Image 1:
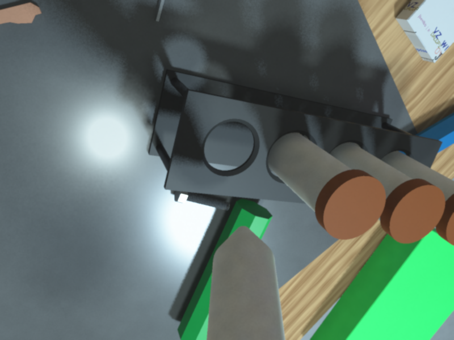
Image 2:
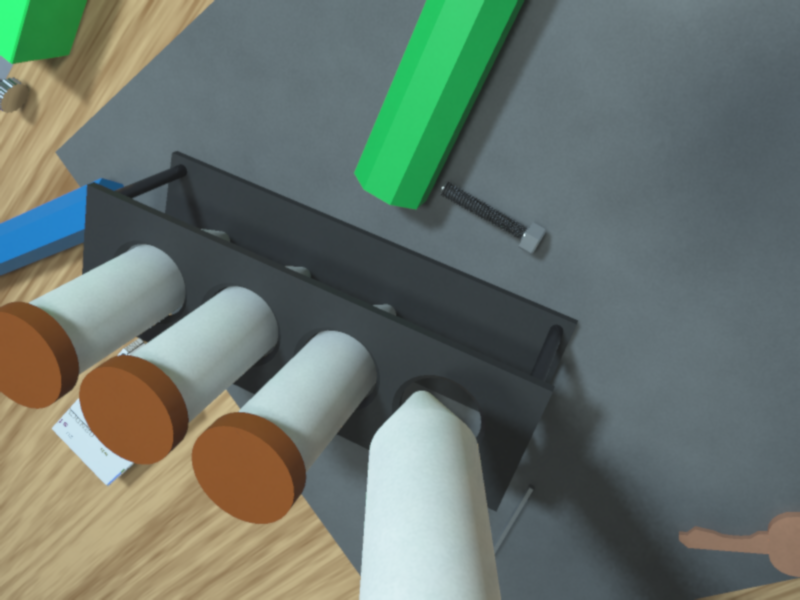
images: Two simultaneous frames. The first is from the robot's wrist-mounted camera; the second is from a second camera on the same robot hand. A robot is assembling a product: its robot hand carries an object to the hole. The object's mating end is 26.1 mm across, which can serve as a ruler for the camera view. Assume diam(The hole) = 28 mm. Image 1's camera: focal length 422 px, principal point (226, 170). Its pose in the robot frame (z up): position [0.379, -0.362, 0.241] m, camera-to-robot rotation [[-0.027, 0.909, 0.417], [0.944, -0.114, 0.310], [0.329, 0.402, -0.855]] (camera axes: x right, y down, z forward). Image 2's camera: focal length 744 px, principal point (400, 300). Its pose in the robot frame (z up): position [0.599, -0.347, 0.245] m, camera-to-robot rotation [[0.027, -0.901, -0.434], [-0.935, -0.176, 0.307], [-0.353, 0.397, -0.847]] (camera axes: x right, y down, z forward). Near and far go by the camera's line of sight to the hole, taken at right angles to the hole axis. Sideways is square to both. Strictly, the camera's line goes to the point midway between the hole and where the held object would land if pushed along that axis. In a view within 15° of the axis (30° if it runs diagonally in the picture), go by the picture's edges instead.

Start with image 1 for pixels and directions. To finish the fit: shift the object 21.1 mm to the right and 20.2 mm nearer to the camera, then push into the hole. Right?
No. Swing the object's rear end 16.8 degrees to the right and 11.8 degrees further from the camera, pivoting on its tip. Then make that move, and slide it straight in.
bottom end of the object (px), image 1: (243, 231)
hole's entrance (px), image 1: (231, 148)
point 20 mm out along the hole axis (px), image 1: (245, 163)
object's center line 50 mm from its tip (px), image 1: (245, 308)
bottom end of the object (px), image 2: (421, 401)
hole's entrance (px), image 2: (437, 418)
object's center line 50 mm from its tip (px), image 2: (427, 534)
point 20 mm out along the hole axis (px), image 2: (417, 453)
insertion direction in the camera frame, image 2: [0.35, -0.40, 0.85]
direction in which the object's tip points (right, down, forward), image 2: [0.00, -0.43, 0.90]
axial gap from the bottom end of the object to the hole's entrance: 34.2 mm
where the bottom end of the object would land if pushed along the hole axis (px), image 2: (458, 343)
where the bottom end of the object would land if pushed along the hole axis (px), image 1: (220, 198)
